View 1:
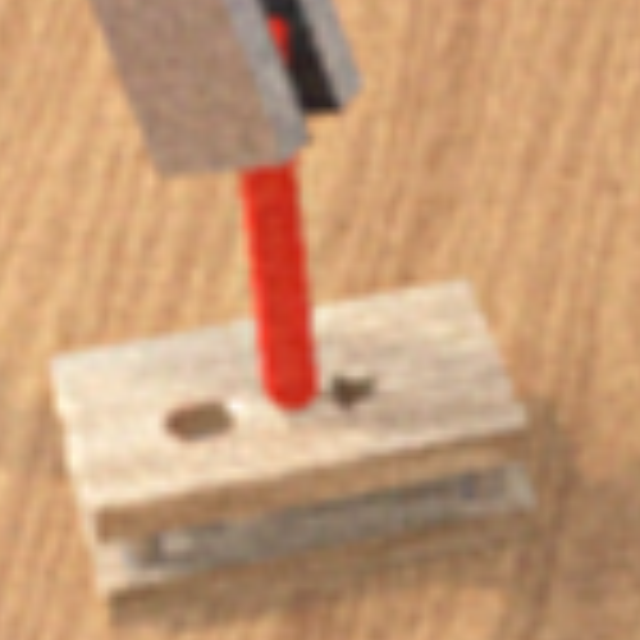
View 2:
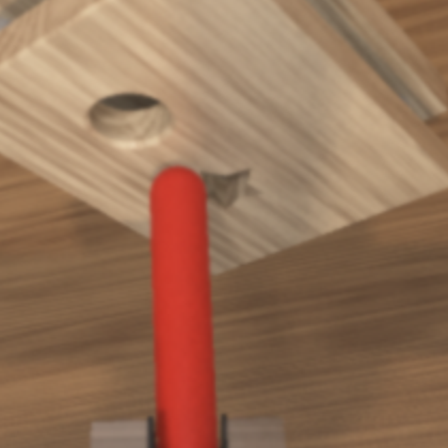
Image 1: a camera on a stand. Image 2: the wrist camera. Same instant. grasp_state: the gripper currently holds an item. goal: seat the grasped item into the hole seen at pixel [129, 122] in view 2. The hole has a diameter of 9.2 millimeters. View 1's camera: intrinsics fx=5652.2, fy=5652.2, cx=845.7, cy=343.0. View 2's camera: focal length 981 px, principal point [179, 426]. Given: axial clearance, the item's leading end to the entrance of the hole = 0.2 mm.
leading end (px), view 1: [293, 408]
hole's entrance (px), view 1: [202, 419]
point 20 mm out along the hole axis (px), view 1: [179, 272]
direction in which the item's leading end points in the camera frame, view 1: [0.04, 0.87, 0.48]
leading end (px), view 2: [177, 170]
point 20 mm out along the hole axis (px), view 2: [129, 282]
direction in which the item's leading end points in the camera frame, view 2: [-0.03, -0.96, 0.28]
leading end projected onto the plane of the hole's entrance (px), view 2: [177, 169]
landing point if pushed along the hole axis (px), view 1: [293, 409]
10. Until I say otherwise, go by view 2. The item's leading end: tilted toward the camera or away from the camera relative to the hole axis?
toward
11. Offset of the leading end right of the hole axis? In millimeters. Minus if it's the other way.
5.5
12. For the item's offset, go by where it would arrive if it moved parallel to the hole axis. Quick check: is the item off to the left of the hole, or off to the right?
It's off to the right.
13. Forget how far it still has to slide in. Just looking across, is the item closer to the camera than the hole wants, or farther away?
farther away
